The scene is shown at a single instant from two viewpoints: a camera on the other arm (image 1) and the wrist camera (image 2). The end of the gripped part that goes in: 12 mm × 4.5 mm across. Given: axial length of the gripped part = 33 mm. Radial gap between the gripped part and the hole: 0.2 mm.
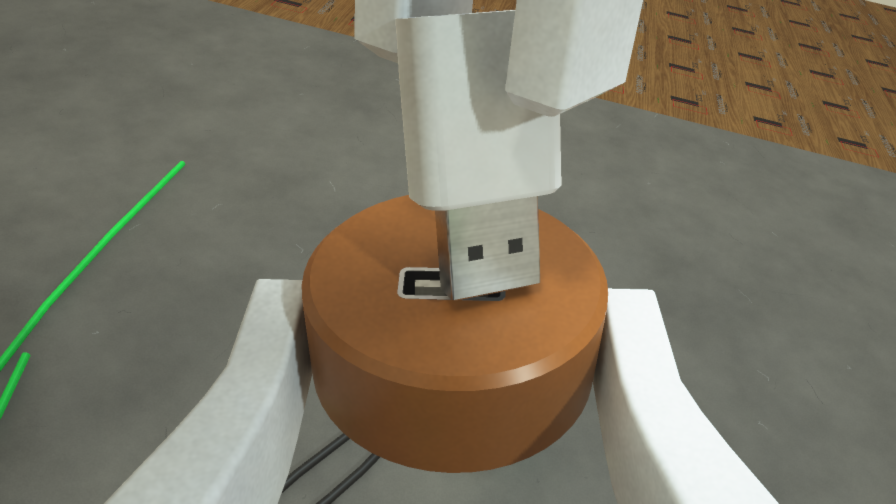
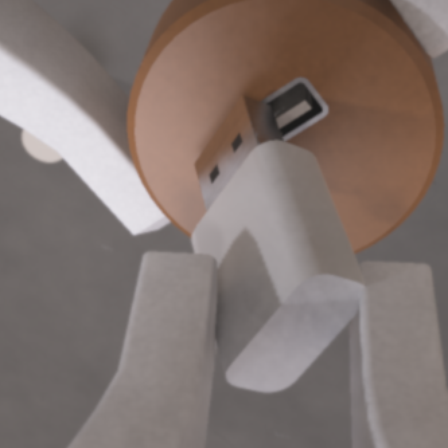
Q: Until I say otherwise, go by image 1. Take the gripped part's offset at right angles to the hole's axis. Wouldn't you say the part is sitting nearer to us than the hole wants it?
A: Yes
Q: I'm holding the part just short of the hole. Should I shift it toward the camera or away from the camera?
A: I should shift it away from the camera.
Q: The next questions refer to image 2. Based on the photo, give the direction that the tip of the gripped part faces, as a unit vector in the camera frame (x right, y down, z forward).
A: [-0.22, -0.67, 0.70]
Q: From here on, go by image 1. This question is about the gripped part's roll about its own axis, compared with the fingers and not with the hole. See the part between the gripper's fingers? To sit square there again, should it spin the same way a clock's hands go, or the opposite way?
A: It should spin the opposite way to a clock's hands, by 32°.
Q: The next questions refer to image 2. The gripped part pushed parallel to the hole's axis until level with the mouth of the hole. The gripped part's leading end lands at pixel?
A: (232, 130)
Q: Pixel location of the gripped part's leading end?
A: (231, 134)
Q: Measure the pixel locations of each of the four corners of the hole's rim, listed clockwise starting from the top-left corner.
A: (221, 132), (302, 80), (324, 110), (244, 160)
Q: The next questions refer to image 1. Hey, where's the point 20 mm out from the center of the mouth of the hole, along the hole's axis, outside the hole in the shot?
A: (455, 148)
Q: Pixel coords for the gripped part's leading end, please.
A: (490, 287)
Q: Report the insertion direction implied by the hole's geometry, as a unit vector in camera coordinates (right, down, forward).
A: [-0.01, 0.80, 0.60]
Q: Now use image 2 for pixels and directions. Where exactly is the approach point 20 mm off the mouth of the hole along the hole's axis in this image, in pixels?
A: (264, 202)
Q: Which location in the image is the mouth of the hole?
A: (272, 121)
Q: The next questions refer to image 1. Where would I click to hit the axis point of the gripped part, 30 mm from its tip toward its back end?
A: (478, 42)
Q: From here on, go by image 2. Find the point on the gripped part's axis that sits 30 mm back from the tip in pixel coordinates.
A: (288, 313)
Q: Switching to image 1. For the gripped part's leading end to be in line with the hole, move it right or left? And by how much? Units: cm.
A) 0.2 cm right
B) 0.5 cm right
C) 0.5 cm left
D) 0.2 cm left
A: C
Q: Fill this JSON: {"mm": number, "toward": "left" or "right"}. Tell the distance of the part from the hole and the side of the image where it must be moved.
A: {"mm": 5, "toward": "left"}
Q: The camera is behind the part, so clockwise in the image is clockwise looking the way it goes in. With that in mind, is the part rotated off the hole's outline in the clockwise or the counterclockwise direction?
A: It's rotated off in the counterclockwise direction.
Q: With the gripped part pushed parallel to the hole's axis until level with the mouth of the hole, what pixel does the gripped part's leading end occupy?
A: (490, 294)
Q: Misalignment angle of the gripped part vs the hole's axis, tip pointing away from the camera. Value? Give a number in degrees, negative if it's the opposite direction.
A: -19
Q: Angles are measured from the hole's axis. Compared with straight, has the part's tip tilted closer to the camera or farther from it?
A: Closer to the camera.
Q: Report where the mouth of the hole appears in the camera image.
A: (451, 283)
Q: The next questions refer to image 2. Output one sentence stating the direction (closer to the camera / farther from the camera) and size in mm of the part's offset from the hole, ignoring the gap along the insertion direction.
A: The part is 2 mm farther from the camera.
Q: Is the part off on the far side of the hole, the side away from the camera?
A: Yes
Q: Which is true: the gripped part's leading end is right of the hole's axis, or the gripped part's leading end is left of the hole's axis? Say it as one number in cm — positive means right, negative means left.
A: -0.5
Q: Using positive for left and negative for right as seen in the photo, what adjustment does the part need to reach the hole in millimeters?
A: -5 mm
